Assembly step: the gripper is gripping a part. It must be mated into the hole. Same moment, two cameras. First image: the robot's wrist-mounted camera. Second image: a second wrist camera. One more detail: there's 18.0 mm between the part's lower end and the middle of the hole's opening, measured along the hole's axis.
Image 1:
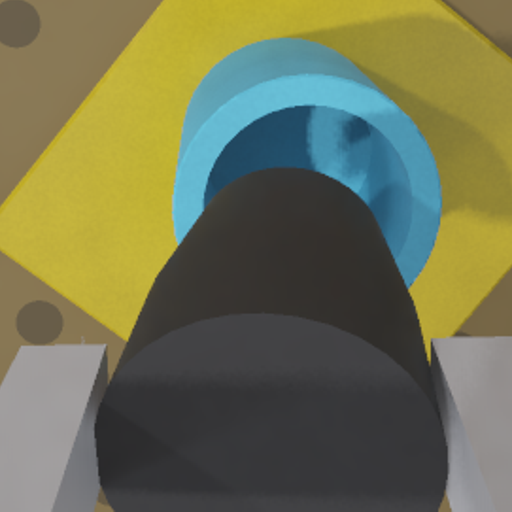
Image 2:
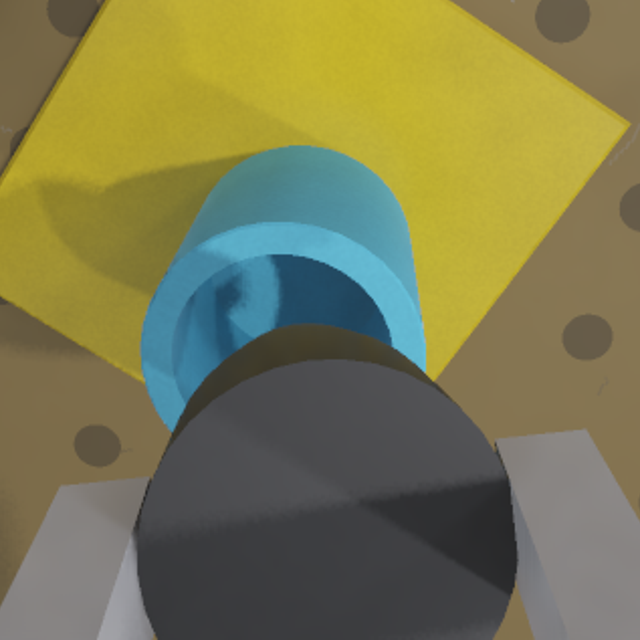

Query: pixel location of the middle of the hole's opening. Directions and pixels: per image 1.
(308, 208)

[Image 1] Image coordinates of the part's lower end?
(288, 252)

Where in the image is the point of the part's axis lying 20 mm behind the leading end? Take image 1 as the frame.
(278, 353)

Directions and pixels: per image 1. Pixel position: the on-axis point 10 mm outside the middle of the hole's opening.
(316, 230)

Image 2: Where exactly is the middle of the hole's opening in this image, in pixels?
(282, 359)

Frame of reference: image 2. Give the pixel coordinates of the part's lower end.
(306, 423)

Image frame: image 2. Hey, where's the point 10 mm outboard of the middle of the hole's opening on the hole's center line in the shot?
(275, 394)

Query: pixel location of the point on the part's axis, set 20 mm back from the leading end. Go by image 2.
(318, 483)

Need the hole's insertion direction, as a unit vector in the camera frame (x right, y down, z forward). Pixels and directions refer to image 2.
[0.05, -0.24, 0.97]

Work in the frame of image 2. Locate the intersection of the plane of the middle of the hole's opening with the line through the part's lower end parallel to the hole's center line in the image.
(314, 357)

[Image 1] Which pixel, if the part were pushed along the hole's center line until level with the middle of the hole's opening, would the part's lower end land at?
(278, 209)

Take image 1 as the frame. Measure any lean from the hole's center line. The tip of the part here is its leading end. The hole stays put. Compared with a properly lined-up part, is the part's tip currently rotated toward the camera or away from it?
The tip is rotated 9° toward the camera.

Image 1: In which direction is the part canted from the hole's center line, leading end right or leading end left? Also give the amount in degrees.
11° right

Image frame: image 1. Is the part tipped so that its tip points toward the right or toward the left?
Its tip points toward the right.
